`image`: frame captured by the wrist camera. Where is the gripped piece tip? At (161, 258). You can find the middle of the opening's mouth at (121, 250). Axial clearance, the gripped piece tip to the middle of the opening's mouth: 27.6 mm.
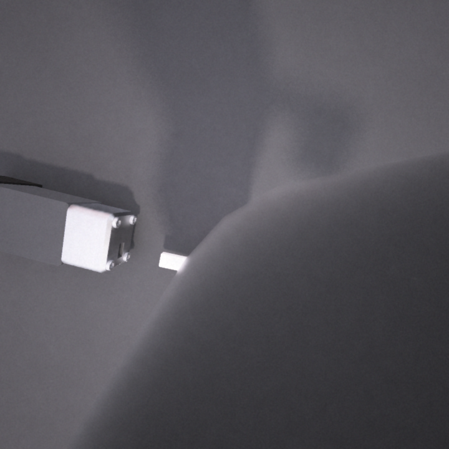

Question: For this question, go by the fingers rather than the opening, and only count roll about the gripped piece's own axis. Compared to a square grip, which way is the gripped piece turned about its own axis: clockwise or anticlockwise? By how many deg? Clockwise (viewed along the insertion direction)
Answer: Hard to tell from this view: probably between 13 deg clockwise and 21 deg anticlockwise. I'd look again from closer, or from another side.
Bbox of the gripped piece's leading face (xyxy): [159, 252, 163, 265]
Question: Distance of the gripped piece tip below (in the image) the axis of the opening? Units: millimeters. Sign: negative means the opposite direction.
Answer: -0.9
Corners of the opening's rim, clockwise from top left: (120, 244), (124, 242), (121, 256), (117, 258)
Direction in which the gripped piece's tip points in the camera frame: [-0.98, -0.22, -0.03]
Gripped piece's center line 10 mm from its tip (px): (175, 262)
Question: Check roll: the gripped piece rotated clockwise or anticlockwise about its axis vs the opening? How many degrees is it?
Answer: Can't tell exactly from this view: probably between 22 deg clockwise and 12 deg anticlockwise. I'd look again from closer, or from another side.
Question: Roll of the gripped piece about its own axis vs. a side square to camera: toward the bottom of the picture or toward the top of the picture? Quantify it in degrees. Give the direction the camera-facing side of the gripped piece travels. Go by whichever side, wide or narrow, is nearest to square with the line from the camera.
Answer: Unclear from this view: somewhere between 18 deg down and 51 deg down. A closer look or another angle would help.
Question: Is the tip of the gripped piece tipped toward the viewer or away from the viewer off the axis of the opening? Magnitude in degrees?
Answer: Toward, 3 deg
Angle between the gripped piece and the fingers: 90 deg
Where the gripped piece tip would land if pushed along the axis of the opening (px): (123, 249)
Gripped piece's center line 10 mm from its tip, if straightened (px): (174, 262)
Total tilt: 4 deg
